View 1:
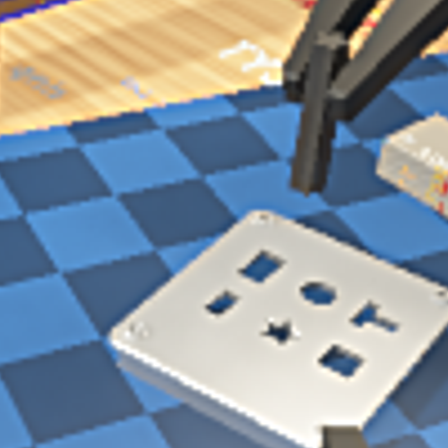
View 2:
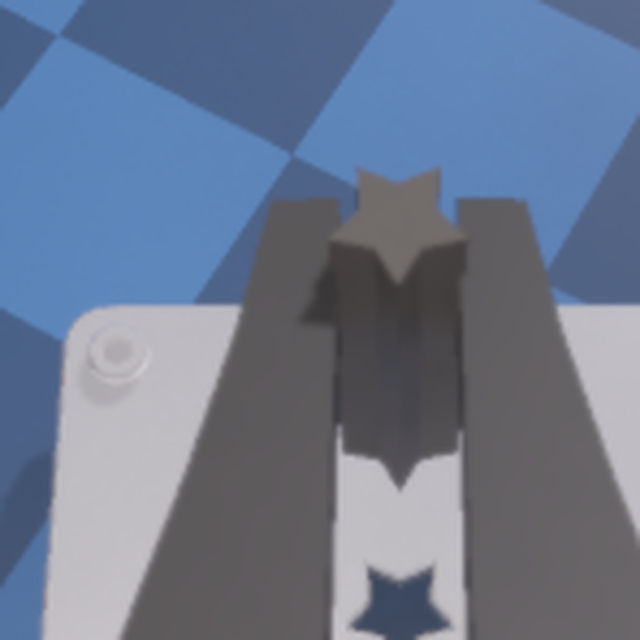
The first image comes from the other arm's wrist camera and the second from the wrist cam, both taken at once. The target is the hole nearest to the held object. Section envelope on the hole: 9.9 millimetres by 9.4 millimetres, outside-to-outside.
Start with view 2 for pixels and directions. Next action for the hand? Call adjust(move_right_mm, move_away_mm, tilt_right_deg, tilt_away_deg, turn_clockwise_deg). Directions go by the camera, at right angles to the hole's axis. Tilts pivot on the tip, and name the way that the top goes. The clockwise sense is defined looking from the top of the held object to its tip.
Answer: adjust(0.0, -0.1, 0, 0, 0)
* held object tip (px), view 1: (305, 187)
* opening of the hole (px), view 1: (280, 331)
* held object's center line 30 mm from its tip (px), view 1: (326, 71)
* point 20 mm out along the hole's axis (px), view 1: (291, 270)
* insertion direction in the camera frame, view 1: [-0.05, 0.75, 0.66]
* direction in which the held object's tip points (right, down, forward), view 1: [-0.04, 0.75, 0.66]
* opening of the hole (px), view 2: (400, 609)
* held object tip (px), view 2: (399, 436)
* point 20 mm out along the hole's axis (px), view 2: (400, 540)
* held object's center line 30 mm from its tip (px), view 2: (398, 268)
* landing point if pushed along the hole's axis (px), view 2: (399, 608)
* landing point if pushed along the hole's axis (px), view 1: (280, 331)
